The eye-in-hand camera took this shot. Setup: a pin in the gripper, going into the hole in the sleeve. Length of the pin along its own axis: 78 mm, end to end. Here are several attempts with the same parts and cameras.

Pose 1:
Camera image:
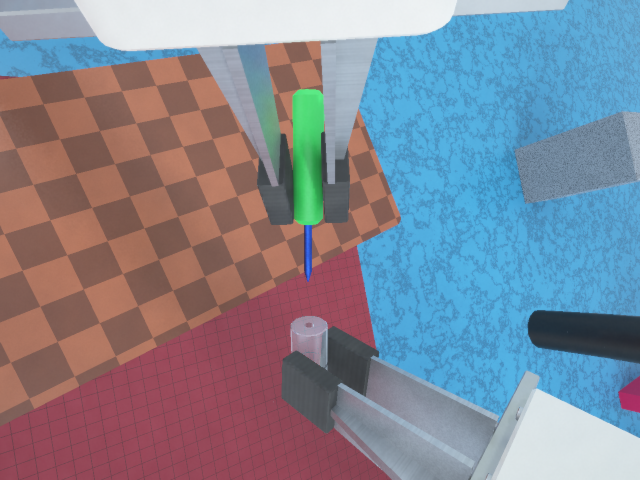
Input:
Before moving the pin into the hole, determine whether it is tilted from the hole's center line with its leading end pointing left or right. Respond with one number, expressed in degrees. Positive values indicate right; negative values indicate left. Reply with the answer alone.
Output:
-1.1
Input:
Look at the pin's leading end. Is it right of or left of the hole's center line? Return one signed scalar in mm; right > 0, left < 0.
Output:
-0.1
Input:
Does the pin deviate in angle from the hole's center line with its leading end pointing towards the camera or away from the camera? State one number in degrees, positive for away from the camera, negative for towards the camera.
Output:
-3.3
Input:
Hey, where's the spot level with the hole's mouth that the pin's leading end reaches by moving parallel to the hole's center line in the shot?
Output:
(308, 326)

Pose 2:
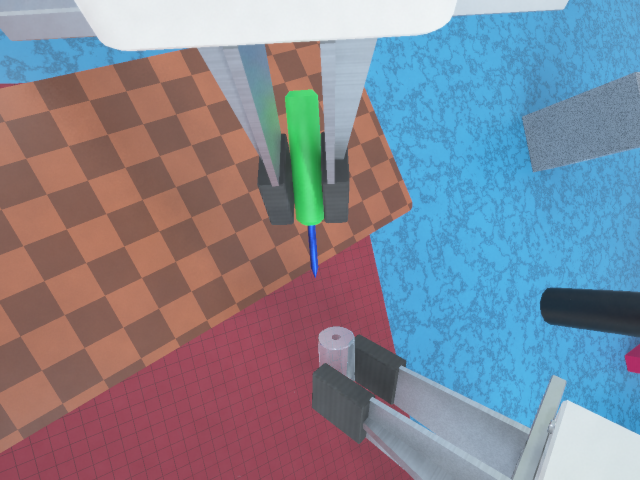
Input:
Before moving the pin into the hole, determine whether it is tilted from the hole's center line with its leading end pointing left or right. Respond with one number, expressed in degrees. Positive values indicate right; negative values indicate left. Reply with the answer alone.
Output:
1.0
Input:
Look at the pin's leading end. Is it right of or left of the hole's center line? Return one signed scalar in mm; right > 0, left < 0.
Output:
-8.3
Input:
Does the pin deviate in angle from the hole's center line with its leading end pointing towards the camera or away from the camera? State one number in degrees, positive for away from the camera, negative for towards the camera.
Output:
0.0
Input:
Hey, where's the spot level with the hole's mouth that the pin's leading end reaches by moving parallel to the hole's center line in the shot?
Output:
(318, 330)

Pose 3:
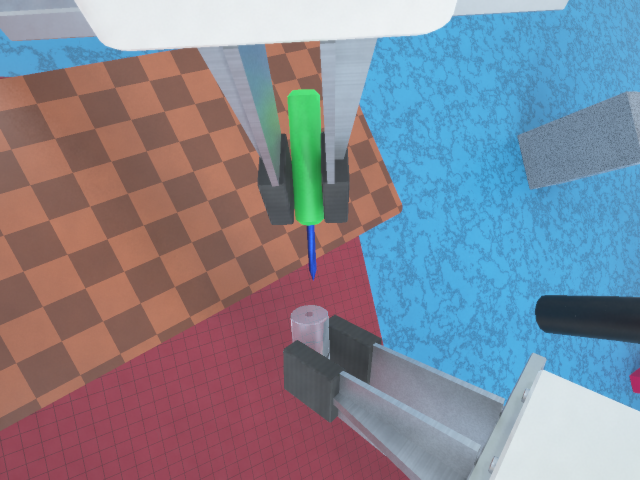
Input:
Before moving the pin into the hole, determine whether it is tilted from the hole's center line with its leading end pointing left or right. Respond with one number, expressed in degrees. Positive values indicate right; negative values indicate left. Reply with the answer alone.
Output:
-0.1
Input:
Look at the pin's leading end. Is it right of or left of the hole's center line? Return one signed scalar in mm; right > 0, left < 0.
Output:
2.7
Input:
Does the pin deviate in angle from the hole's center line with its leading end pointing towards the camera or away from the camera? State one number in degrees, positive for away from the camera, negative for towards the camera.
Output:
-1.0
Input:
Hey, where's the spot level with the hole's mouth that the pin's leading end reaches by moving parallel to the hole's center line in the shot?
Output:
(315, 312)

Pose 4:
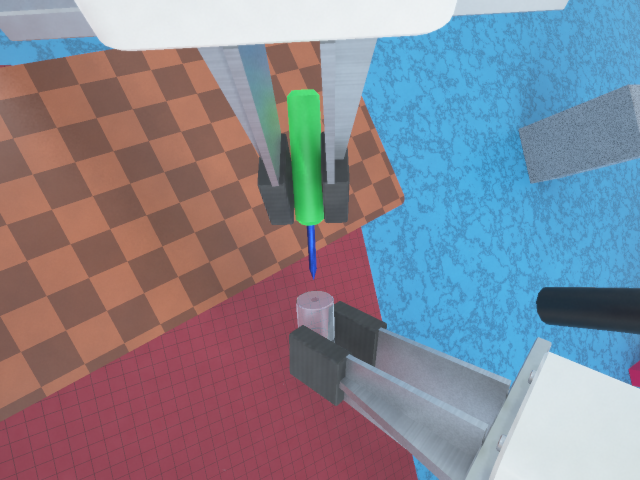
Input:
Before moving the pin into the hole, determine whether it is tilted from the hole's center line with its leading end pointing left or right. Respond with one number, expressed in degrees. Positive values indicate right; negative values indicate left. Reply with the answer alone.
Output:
0.0
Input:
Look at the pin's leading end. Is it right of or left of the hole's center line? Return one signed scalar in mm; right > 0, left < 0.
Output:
0.0
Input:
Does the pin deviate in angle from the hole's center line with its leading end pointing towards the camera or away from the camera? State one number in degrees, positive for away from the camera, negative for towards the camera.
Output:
0.0
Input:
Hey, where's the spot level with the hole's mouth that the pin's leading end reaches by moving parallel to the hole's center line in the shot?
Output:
(314, 299)

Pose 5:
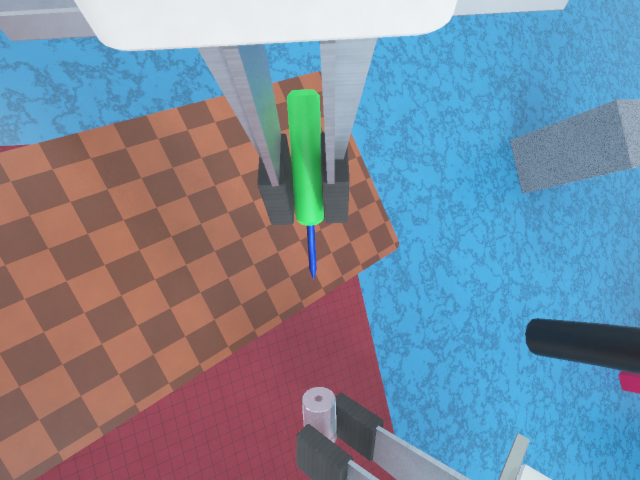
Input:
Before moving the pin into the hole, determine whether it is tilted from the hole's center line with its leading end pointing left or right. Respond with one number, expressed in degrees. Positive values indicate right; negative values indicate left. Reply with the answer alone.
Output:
0.0
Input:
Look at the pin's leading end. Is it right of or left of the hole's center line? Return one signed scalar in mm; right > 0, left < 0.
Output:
0.9
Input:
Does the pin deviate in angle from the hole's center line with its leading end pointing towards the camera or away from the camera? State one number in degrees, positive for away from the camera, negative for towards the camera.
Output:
0.0
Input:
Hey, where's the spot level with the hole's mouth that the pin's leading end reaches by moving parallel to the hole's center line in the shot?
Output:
(320, 396)

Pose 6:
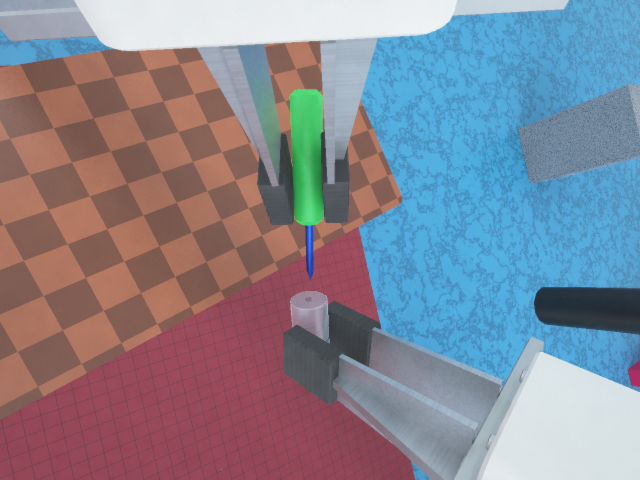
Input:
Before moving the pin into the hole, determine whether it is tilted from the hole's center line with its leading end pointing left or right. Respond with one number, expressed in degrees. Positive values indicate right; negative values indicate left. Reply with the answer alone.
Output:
-1.9
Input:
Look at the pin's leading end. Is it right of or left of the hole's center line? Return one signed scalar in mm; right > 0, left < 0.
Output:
1.3
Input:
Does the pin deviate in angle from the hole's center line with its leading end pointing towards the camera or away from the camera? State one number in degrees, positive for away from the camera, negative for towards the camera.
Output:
-0.9
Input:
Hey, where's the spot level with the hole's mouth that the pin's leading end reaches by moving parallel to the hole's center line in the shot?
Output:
(311, 300)

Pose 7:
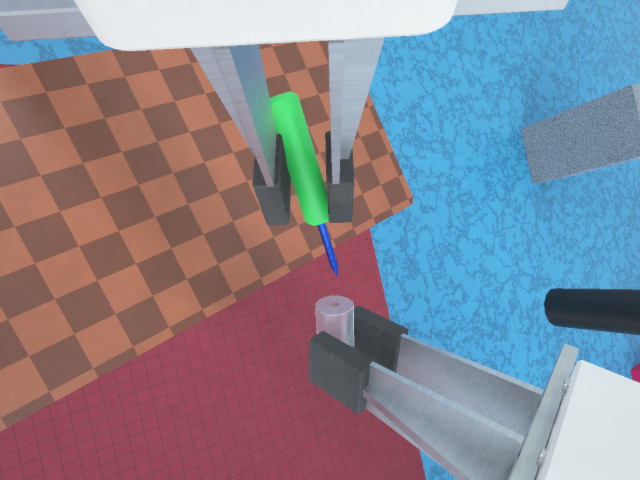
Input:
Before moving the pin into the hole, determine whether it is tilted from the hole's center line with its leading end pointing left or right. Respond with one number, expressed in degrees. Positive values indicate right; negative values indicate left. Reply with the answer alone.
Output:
14.2
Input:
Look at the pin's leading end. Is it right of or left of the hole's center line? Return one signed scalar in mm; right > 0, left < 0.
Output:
1.8
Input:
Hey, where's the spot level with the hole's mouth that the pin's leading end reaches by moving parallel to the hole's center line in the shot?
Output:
(338, 299)

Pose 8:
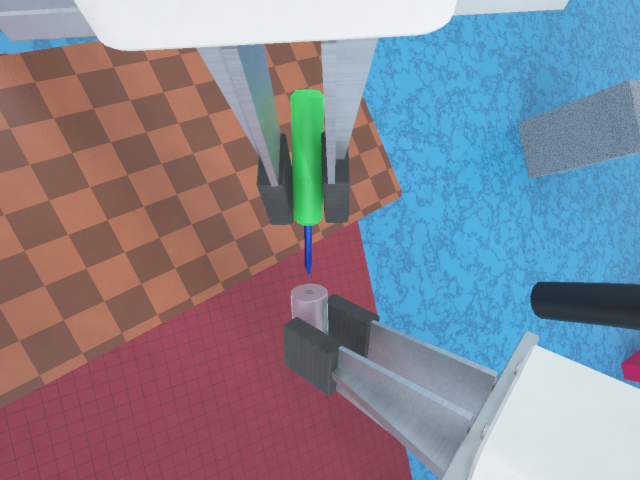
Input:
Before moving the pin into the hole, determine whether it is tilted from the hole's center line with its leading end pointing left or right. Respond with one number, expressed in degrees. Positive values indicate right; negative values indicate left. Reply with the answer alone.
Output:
-2.2
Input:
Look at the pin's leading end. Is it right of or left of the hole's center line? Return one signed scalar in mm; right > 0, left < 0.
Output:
0.1
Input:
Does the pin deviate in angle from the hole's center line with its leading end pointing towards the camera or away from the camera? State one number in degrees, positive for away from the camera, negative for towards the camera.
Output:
4.8
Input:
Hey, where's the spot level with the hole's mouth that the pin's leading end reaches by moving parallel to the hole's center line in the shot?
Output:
(309, 291)
